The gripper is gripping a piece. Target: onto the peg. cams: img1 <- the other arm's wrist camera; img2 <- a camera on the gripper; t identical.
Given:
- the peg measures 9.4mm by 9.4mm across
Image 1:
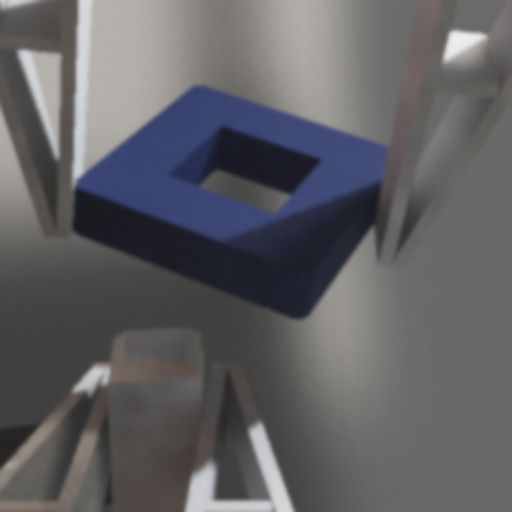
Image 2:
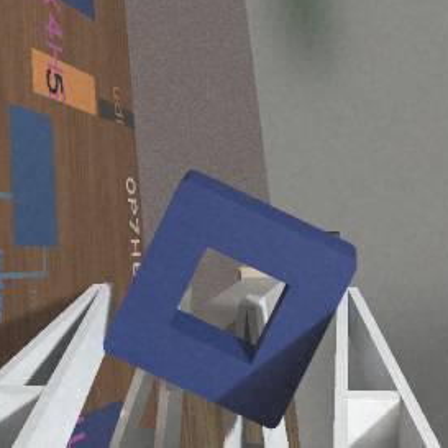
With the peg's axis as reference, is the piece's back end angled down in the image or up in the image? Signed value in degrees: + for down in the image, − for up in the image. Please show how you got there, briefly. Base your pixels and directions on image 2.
Leading end at [234, 288]
10 mm back along its center line: [225, 317]
If it were straight, that would be at [216, 301]
The difference has a component of 16.7 px down in the image
At about 7.48 px/mm, that's 16.7 / 7.48 = 2.2 mm
Its back end leans asin(2.2 / 10) = 13° that way, so its leading end points up in the image
So: 13
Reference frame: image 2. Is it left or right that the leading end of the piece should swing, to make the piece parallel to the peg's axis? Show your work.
Leading end at [234, 288]
10 mm back along its center line: [225, 317]
If it were straight, that would be at [216, 301]
The difference has a component of 8.5 px right
At about 7.0 px/mm, that's 8.5 / 7.0 = 1.2 mm
Its back end leans asin(1.2 / 10) = 7° that way, so its leading end points left
So: Right
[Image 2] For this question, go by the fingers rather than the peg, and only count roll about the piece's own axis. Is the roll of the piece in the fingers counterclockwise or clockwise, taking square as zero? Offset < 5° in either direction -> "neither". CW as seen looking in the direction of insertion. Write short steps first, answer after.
Across its leading end, its midline runs from [149, 248] to [318, 328]
Square in the fingers, that would run from [141, 287] to [328, 290]
So it's rolled about 25° clockwise
So: Clockwise
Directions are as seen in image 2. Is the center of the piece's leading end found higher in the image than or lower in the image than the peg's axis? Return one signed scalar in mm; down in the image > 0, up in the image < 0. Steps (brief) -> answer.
Leading end at [234, 288], peg at [190, 362]
Gap along the axis ≈ 8.9 mm
Pushed straight on, it lands at [248, 279]
Its miss has a component of 85.3 px up in the image
Scale that way ≈ 6.51 px/mm
Offset = 85.3 / 6.51 = 13.1 mm
So: -13.1
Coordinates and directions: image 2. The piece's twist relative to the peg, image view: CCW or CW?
CW
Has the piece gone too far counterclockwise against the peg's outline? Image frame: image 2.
No
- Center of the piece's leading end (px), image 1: [241, 213]
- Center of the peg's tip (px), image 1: [155, 343]
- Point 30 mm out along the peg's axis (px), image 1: [146, 64]
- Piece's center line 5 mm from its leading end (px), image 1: [245, 175]
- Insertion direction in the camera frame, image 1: [0.00, 0.98, 0.18]
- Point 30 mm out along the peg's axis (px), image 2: [119, 423]
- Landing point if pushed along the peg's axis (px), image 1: [242, 285]
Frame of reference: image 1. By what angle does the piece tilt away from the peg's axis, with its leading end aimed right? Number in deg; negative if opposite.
-7
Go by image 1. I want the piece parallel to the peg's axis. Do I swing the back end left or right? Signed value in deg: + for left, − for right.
7
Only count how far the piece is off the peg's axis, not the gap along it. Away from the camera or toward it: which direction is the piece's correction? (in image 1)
Toward the camera.
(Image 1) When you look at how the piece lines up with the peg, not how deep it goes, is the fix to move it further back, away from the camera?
No
